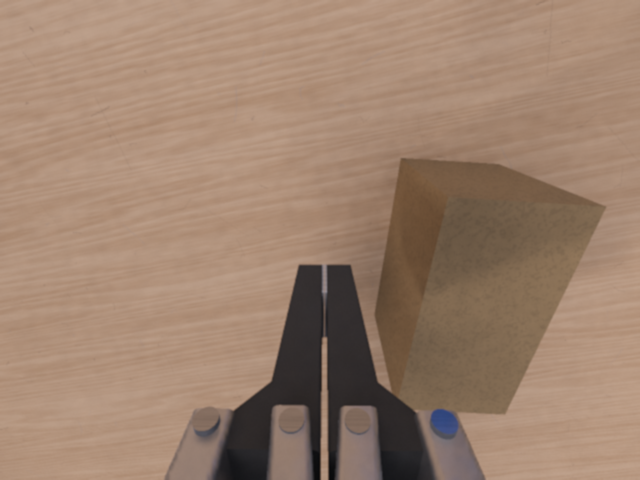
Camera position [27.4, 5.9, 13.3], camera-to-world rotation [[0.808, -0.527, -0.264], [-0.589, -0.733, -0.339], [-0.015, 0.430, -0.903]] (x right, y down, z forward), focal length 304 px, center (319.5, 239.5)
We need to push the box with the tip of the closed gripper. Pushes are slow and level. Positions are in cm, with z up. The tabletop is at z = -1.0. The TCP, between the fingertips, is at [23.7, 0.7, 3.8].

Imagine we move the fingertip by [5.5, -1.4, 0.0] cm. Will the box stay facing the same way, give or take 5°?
No

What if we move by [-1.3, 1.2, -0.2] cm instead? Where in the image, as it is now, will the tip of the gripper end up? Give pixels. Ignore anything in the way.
[278, 277]

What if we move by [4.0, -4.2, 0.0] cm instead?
[473, 309]
